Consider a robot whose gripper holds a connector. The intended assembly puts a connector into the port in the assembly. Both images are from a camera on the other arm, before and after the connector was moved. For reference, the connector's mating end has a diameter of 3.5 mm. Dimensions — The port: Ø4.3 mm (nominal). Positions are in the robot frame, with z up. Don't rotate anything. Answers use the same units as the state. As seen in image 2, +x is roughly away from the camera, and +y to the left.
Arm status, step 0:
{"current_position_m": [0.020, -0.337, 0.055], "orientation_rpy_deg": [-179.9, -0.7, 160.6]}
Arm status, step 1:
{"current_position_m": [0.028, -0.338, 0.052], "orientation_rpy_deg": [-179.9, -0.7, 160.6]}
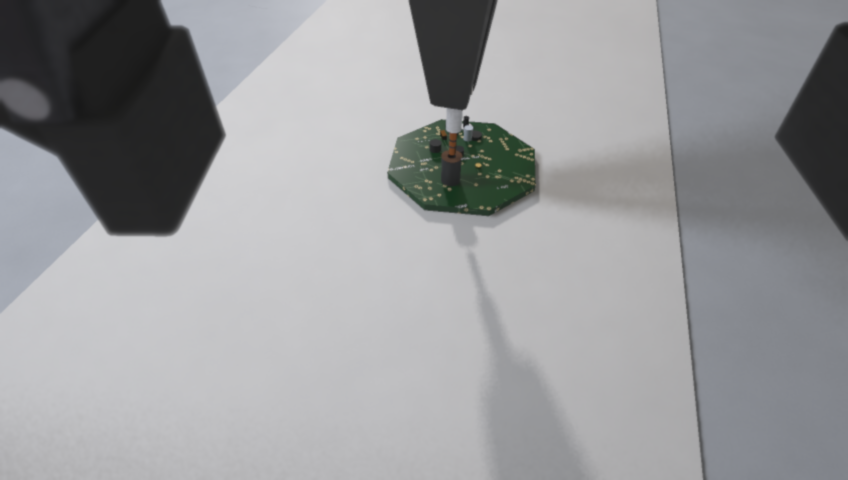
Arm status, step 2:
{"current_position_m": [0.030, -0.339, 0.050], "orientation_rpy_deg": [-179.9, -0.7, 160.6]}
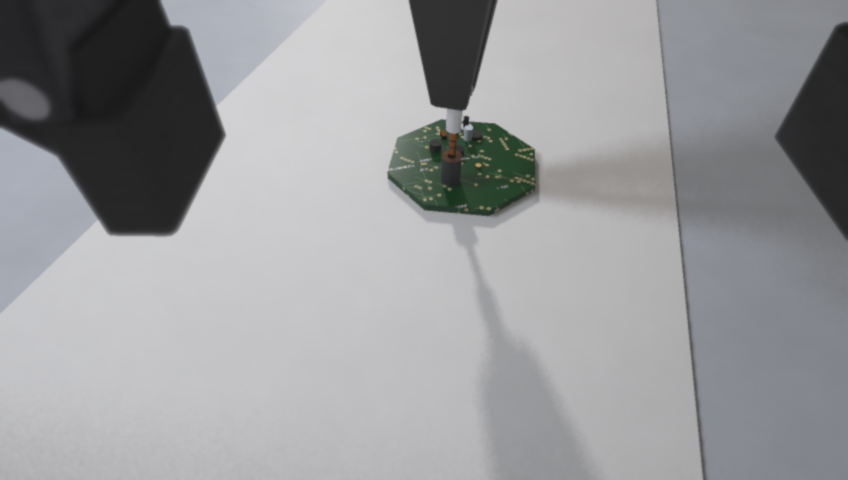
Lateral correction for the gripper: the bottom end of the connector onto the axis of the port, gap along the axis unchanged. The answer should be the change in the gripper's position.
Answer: [0.000, 0.000, 0.000]

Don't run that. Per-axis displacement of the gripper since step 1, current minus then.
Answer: [0.002, -0.001, -0.002]

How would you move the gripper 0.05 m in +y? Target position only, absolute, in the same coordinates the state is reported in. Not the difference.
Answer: [0.030, -0.289, 0.050]
